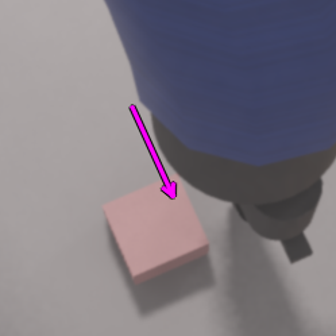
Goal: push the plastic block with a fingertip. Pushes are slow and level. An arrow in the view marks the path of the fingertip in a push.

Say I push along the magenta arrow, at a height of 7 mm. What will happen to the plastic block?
It slides, and turns clockwise by about 20° (seen from above).
